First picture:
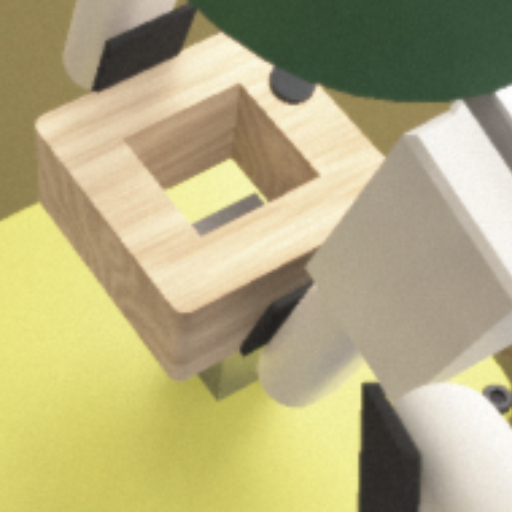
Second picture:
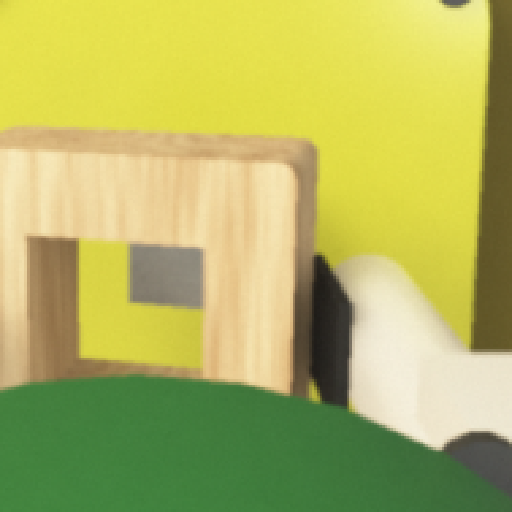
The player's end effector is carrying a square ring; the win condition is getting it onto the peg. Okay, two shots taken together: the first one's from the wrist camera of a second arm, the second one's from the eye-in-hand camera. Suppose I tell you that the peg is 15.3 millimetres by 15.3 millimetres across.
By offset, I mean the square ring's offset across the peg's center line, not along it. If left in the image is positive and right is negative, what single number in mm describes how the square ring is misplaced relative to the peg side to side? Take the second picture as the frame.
+3 mm
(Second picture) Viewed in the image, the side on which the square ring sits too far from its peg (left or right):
Left
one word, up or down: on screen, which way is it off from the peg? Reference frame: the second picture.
down
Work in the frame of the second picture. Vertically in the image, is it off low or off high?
Low
